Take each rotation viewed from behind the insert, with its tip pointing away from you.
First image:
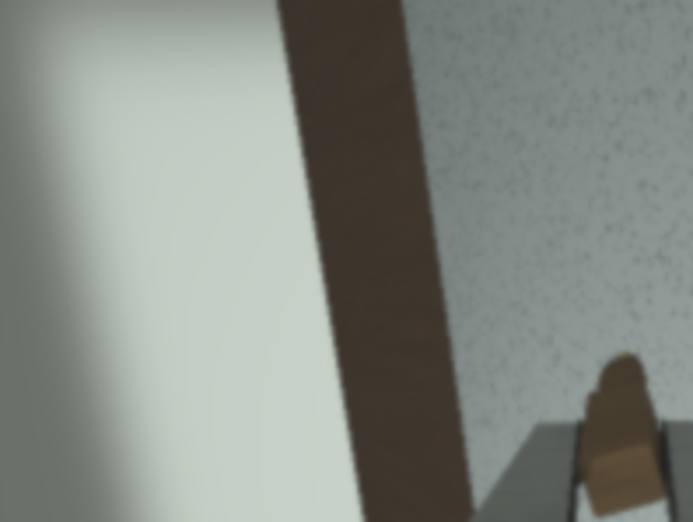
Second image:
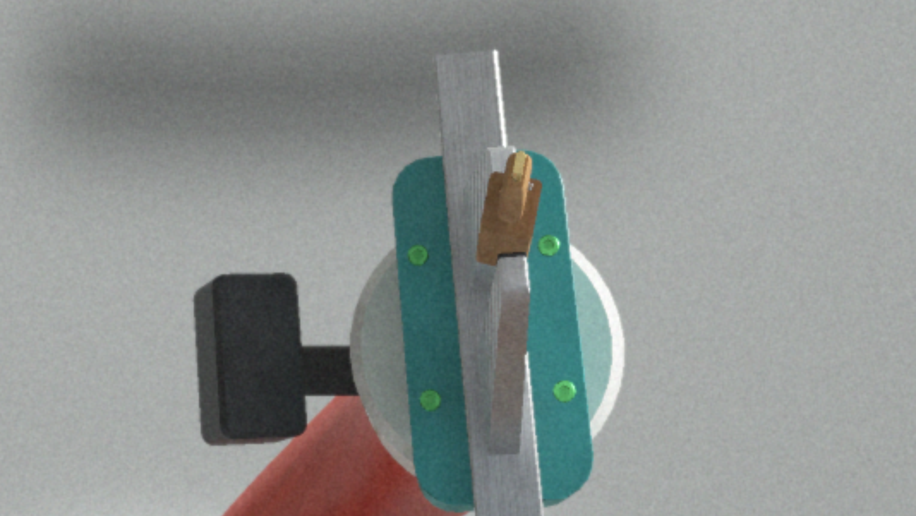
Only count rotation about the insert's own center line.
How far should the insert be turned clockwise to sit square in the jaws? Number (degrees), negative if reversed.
+16
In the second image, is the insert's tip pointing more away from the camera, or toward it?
Toward
